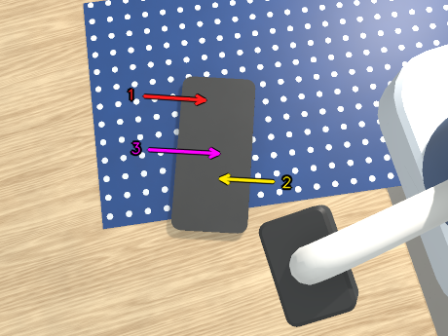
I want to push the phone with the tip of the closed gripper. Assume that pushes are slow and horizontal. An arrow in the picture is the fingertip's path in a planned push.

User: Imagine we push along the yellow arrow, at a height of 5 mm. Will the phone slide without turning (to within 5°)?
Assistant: No
